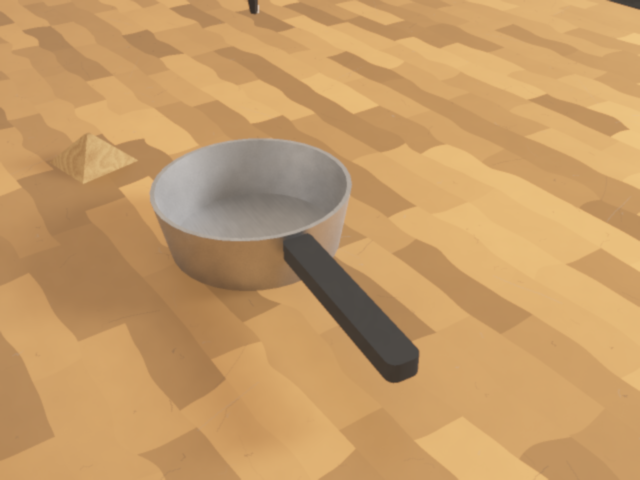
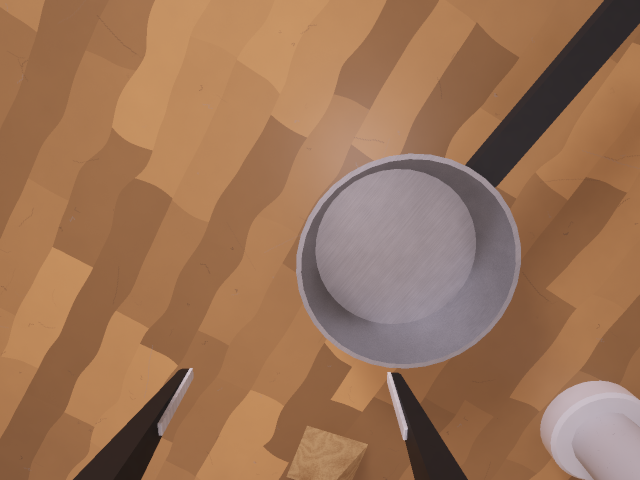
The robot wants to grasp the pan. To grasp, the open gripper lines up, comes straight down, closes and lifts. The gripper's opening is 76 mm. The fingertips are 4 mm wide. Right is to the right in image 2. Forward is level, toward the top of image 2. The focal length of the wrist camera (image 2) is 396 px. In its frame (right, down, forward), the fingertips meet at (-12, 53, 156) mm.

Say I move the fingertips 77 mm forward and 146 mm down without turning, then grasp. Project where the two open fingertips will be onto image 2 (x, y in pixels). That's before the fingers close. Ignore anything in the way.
(250, 158) and (358, 160)

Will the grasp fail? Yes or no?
Yes
